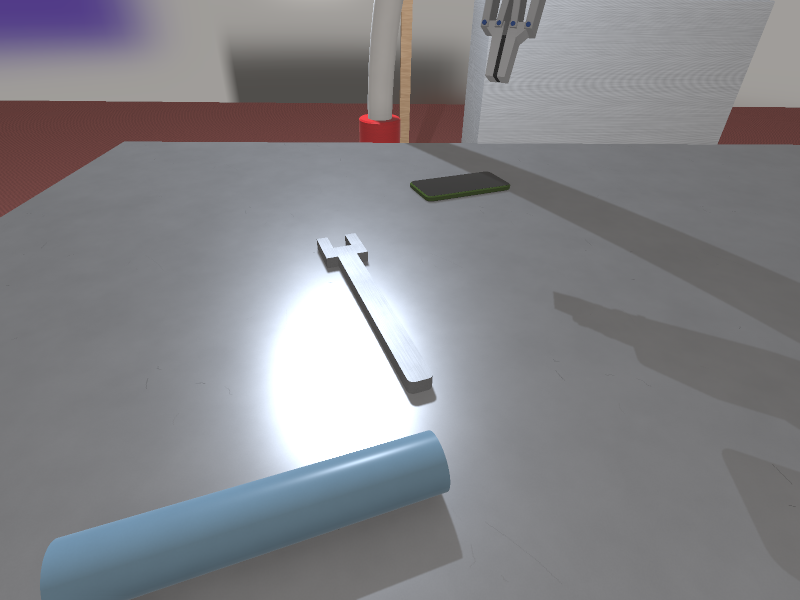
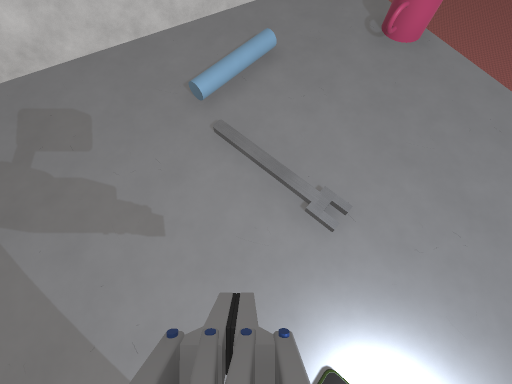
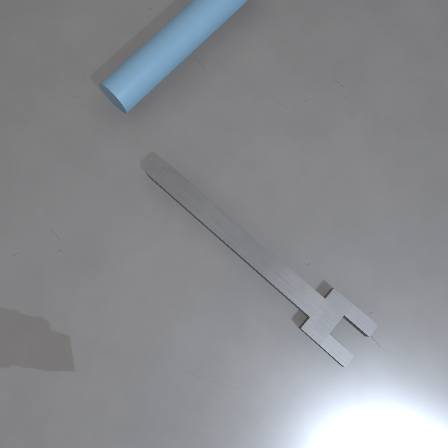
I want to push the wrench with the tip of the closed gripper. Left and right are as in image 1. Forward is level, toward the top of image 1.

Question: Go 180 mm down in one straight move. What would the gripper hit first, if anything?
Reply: The table
